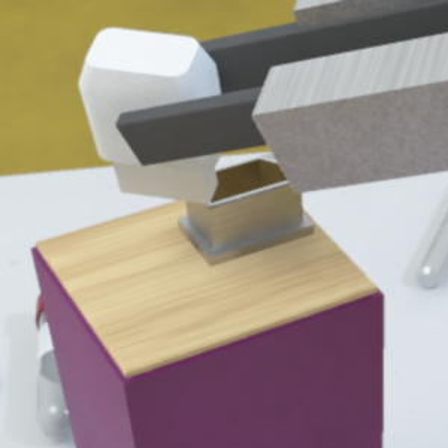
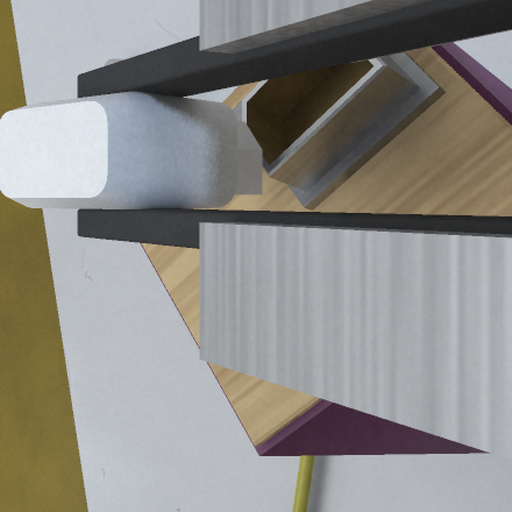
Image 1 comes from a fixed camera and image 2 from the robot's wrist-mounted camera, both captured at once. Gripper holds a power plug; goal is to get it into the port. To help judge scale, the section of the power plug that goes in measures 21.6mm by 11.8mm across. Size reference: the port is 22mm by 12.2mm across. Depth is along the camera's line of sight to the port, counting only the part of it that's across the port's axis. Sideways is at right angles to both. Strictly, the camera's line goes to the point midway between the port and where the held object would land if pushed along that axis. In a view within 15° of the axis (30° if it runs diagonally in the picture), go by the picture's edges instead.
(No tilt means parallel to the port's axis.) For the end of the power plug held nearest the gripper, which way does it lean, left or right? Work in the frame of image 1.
left

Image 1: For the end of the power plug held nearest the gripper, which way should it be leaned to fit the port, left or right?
right

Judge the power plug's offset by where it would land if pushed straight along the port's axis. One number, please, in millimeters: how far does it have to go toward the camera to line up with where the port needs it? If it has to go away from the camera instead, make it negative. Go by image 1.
-6 mm

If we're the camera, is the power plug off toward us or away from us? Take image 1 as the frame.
toward us

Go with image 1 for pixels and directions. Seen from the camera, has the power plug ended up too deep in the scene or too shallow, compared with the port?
Too shallow

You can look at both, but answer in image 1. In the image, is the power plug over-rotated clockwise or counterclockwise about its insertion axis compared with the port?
clockwise

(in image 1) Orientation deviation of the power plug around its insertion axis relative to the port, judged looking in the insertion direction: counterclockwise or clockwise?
clockwise

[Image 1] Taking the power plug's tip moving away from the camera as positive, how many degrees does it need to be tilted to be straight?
-11°

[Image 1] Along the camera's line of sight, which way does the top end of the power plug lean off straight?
Toward the camera

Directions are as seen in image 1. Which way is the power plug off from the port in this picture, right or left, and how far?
Left, 16 mm

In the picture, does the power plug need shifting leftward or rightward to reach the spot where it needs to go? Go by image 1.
It needs shifting rightward.
